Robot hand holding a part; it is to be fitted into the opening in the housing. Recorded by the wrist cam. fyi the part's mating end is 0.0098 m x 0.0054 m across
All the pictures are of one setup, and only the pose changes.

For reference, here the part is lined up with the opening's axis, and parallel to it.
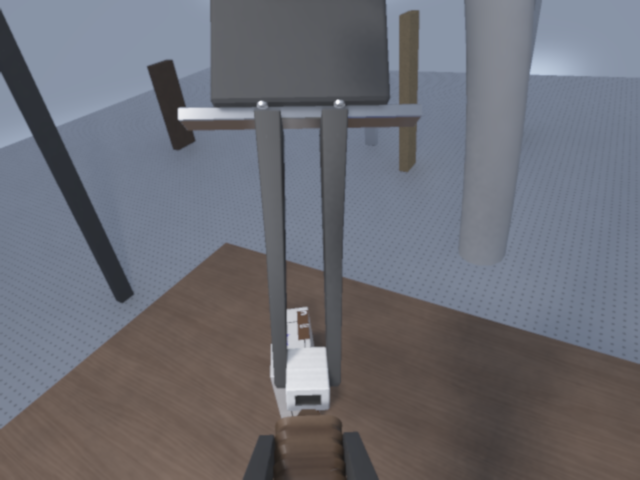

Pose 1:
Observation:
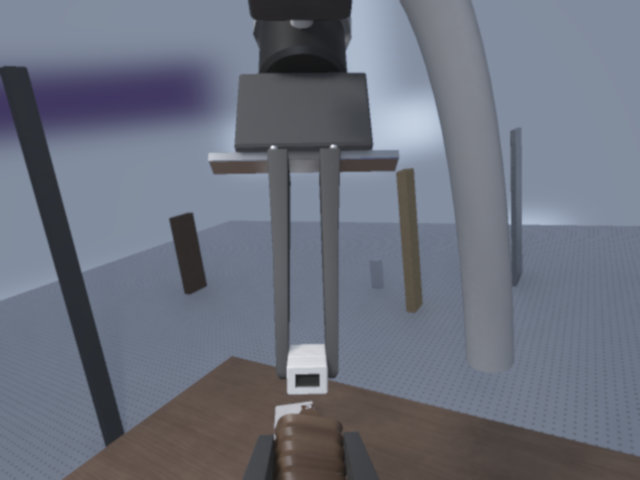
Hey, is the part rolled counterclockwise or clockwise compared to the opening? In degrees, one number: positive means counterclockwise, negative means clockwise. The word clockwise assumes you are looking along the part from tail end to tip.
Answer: -15

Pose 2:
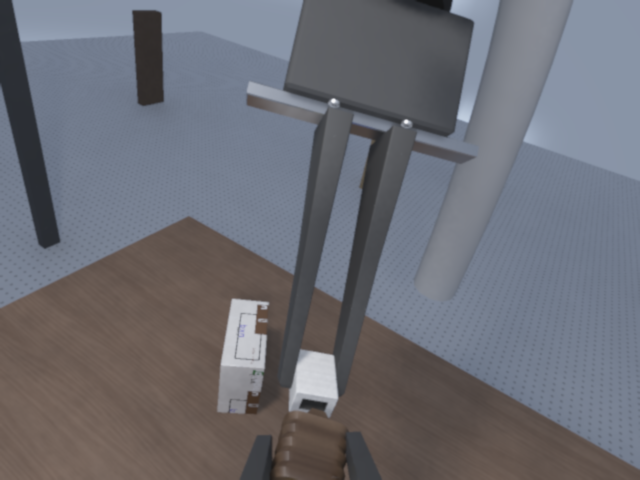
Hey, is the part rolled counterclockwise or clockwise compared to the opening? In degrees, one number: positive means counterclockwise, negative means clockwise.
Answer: 2

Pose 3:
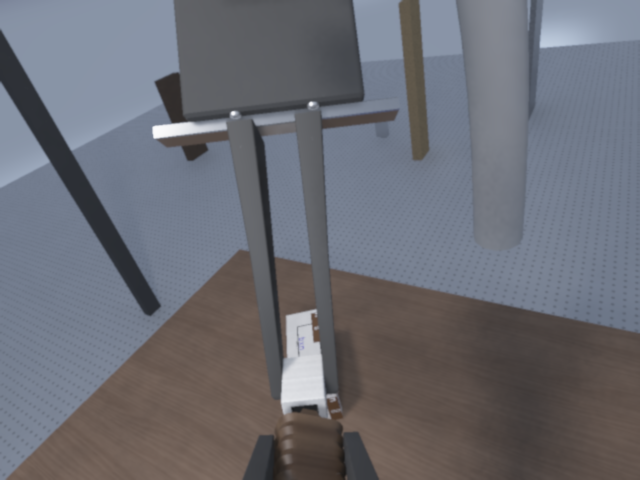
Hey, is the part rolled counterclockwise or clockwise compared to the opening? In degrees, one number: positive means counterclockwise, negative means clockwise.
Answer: -23

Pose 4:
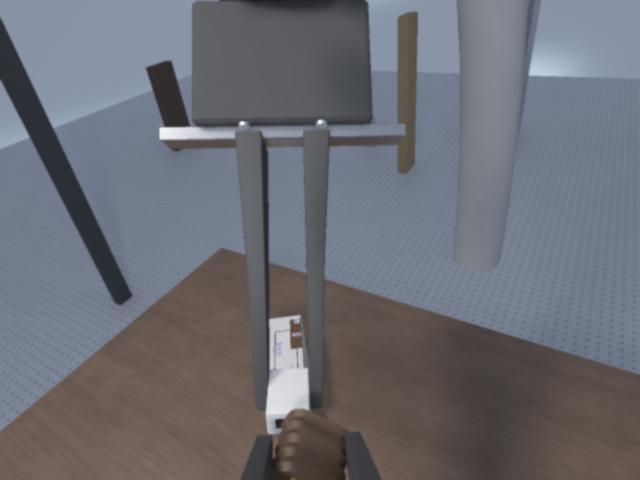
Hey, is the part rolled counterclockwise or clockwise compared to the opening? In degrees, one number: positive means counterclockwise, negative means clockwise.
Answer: -26

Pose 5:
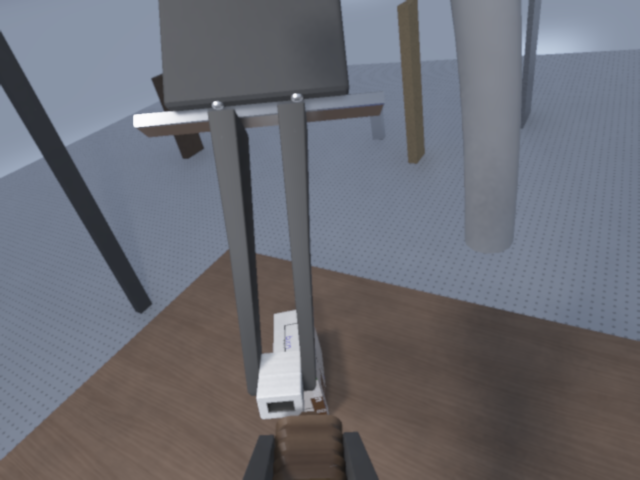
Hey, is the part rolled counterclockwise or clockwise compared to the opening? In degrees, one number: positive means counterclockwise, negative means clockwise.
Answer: -4

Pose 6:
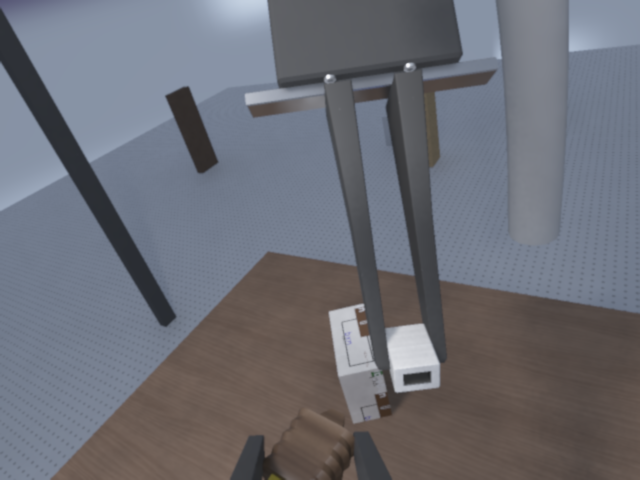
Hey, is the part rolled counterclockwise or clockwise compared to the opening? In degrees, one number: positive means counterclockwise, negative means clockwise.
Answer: -5

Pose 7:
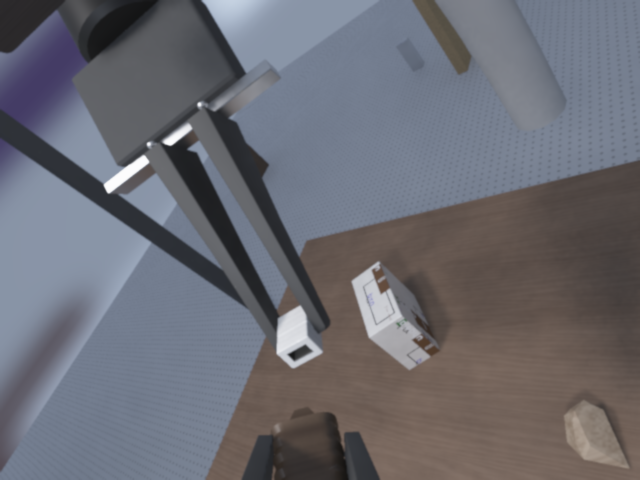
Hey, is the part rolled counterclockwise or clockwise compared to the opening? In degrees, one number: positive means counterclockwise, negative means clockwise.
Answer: -24
